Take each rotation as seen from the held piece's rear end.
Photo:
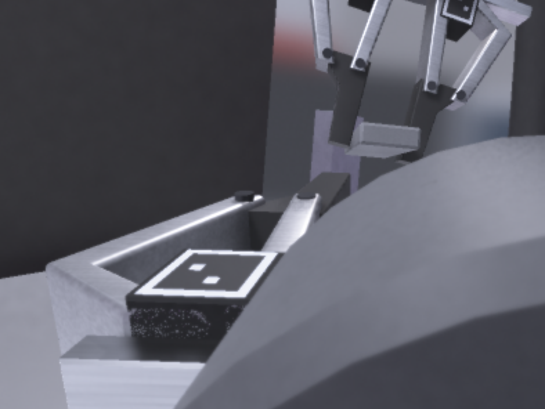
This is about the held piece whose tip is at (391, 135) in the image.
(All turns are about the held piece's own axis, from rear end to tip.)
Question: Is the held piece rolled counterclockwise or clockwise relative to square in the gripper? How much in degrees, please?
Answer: Clockwise, 10.0 degrees
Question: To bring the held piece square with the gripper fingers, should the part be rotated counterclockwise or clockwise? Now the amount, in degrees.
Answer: Counterclockwise, 10.0 degrees
